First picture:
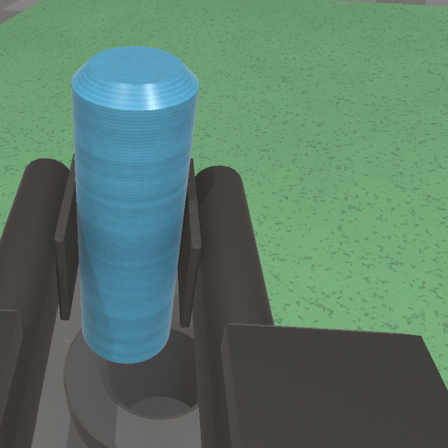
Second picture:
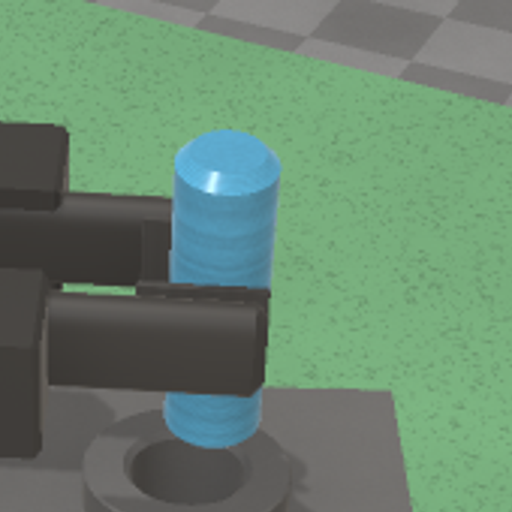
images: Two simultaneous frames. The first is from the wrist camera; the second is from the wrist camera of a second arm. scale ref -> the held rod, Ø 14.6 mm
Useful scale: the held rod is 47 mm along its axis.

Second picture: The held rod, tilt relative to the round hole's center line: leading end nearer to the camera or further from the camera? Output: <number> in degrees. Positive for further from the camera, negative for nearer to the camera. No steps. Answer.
5.0
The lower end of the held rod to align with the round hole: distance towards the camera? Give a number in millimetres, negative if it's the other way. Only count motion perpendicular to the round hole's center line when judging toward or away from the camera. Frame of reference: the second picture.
5.4
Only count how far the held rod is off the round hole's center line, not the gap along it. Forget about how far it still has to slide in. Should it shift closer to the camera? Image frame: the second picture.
Yes
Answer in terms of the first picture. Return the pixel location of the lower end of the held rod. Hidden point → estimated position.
x=125, y=334
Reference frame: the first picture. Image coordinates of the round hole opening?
x=158, y=364
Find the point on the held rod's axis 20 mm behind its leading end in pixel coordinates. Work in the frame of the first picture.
x=128, y=245
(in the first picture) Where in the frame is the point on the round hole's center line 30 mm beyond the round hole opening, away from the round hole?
x=152, y=226
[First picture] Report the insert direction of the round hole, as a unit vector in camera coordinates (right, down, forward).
[0.09, 0.79, 0.61]
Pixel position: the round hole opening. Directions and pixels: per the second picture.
x=187, y=466
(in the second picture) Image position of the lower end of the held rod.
x=211, y=426
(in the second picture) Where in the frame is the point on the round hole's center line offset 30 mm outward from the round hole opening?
x=197, y=292
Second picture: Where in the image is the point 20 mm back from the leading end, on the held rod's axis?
x=218, y=318
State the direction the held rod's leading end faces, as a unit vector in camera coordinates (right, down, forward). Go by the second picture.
[-0.04, 0.64, 0.76]
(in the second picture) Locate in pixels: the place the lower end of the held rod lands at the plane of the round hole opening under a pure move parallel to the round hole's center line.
x=210, y=447
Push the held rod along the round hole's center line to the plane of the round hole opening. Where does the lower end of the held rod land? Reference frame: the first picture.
x=126, y=348
